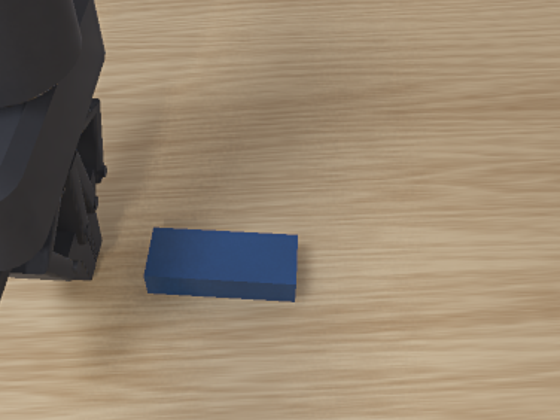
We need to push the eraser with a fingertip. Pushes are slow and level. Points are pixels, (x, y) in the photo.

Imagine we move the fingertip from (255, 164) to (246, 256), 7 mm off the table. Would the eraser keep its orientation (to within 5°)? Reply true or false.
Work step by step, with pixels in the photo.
In the photo, it goes mostly down.
The center of mass is at (222, 264).
The push's line passes right of the center of mass.
Pushing down, right of the center of mass, turns it clockwise.
Answer: false
